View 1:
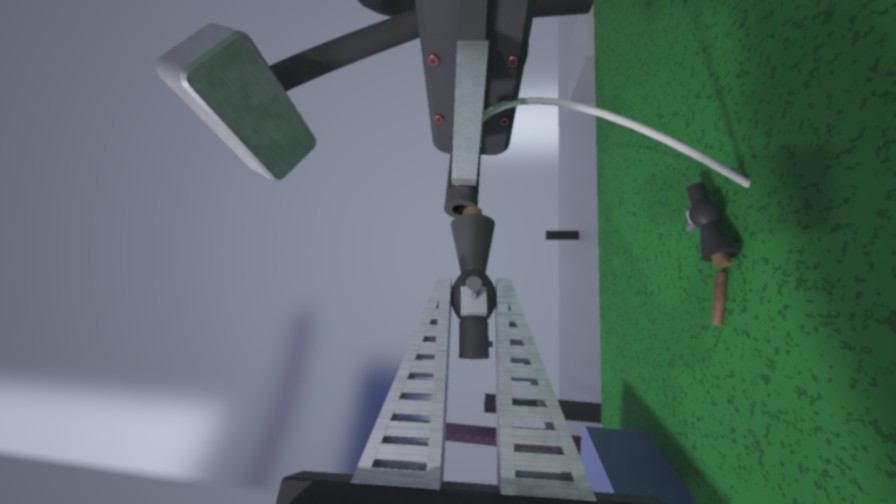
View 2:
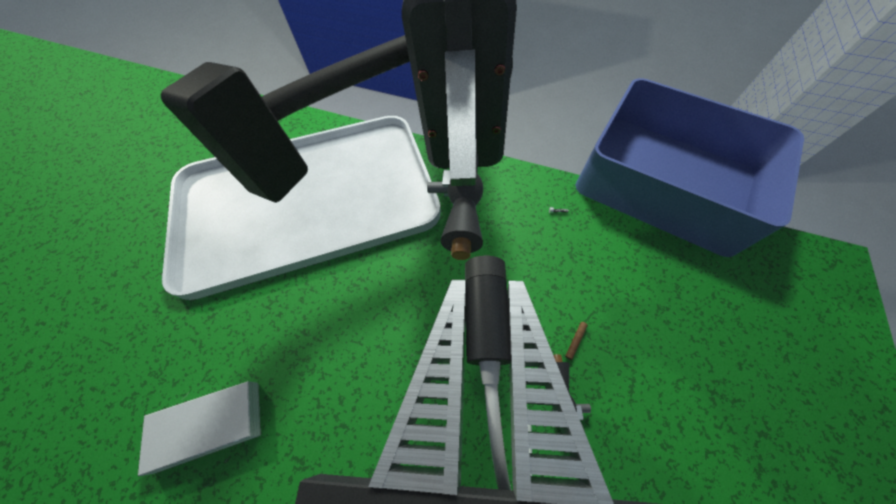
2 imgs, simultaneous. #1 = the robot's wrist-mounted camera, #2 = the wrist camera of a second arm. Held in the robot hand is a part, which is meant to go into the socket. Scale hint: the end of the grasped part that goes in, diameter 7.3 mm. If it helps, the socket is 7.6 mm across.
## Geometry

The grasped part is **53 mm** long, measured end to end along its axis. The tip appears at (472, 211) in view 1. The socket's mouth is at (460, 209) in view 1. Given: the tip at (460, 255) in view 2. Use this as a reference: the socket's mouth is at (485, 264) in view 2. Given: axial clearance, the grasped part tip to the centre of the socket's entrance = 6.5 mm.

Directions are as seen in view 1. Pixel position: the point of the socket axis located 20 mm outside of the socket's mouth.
(457, 252)

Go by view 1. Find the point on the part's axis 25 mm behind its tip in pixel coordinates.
(473, 273)

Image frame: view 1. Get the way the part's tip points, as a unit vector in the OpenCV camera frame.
[0.02, -0.92, 0.40]

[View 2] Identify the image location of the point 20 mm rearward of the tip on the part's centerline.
(463, 213)

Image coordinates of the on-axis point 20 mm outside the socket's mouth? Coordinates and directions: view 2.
(482, 217)

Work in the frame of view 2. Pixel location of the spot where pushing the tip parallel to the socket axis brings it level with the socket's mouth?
(460, 271)

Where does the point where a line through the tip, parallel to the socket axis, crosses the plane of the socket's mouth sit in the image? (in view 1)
(473, 197)

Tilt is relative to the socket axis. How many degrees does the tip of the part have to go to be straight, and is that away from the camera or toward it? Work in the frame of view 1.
4°, away from the camera

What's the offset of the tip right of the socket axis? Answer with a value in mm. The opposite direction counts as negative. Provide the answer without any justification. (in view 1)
4.7

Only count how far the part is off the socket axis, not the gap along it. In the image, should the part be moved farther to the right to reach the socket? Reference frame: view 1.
No

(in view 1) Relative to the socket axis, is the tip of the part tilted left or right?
left

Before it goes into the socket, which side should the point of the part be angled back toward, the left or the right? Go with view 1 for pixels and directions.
It should be angled back toward the right.

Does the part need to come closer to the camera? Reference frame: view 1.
No.

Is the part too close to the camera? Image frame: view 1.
Yes.

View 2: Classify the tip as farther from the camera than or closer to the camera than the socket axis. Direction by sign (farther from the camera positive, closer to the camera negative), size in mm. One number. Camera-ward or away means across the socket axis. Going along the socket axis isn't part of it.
5.2

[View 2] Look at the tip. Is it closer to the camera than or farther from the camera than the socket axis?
farther
